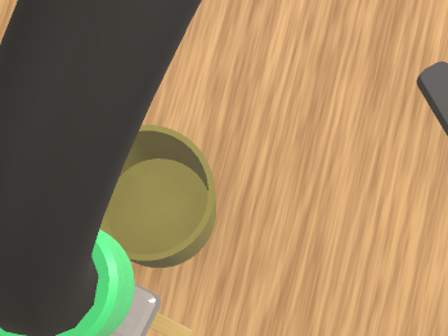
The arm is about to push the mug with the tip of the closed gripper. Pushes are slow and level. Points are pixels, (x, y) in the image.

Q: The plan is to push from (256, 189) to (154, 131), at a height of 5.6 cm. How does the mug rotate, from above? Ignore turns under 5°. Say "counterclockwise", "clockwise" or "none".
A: counterclockwise

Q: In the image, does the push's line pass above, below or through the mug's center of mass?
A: Above it
